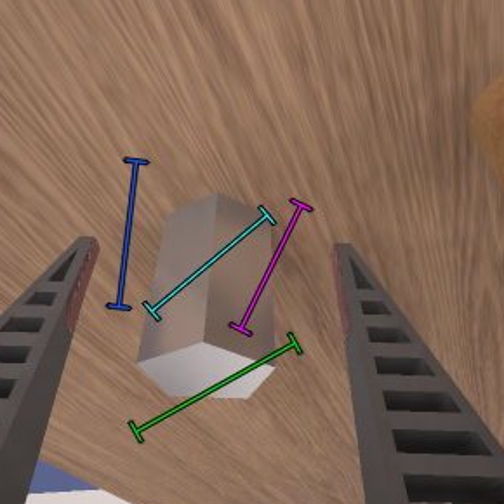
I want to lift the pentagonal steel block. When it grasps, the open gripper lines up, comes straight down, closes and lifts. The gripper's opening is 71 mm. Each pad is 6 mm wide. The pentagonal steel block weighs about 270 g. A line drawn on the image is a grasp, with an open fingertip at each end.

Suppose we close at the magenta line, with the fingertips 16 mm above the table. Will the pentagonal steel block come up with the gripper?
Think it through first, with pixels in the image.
Open fingertips: (240, 329) and (301, 205)
Way in: clear.
The fingers overlap it by 29 mm from their tips.
Width at the pads: 22 mm
Once gripped, the pads press on it about 20° from head-on.
Weight: about 270 g
Center of mass: (213, 290), 15 mm horizontally from the middle of where it's gripped
The pads can hold that.
Answer: Yes
